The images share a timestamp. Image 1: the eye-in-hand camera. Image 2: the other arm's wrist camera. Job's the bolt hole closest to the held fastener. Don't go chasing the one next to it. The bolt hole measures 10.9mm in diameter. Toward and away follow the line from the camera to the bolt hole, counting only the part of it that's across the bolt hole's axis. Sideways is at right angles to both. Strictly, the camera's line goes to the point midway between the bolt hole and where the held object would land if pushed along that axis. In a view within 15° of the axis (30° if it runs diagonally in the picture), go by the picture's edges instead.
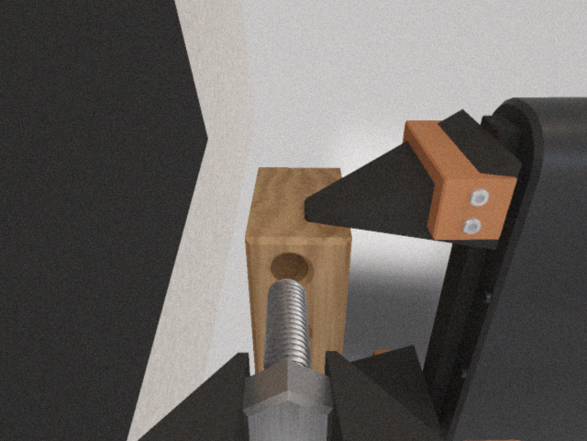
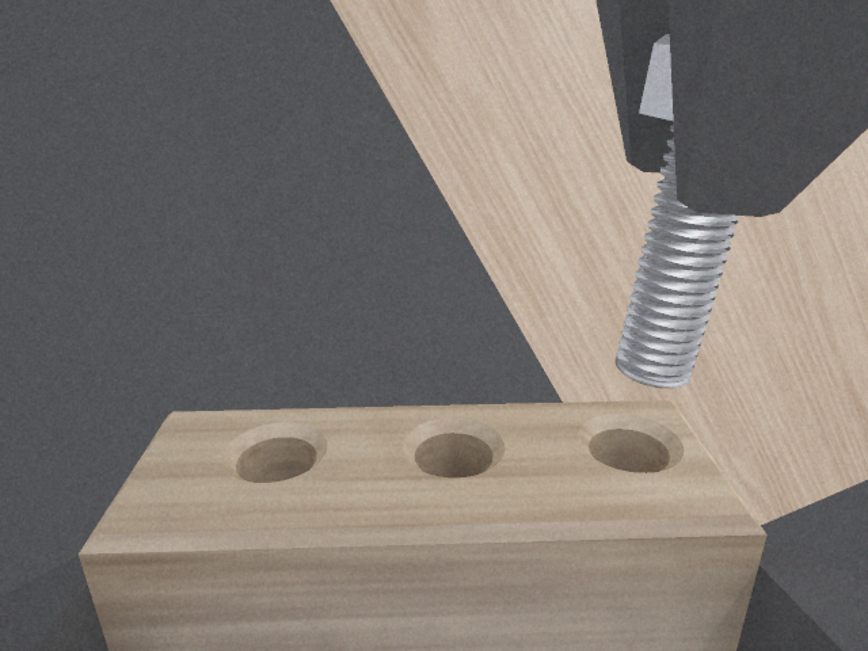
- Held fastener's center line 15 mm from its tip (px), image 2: (680, 263)
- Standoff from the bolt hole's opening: 10.9 mm
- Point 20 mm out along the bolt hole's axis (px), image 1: (287, 324)
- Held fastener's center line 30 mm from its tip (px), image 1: (287, 387)

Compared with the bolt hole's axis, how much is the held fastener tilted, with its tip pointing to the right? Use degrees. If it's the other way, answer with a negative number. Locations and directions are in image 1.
-2
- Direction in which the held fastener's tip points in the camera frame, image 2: [-0.08, 0.89, 0.45]
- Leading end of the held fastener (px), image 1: (286, 293)

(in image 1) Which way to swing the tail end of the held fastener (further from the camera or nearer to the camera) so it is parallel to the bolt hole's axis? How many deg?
Further, 5°

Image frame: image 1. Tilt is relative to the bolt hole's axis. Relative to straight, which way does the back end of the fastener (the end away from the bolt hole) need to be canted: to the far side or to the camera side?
Far side

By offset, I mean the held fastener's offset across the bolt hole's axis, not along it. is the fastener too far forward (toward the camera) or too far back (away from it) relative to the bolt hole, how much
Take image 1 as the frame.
too far forward, 1.7 mm

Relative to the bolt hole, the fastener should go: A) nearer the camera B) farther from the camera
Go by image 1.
B
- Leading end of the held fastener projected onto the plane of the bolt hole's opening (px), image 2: (641, 439)
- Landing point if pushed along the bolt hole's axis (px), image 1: (287, 267)
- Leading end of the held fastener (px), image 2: (651, 370)
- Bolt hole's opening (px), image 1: (289, 272)
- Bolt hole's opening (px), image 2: (630, 441)
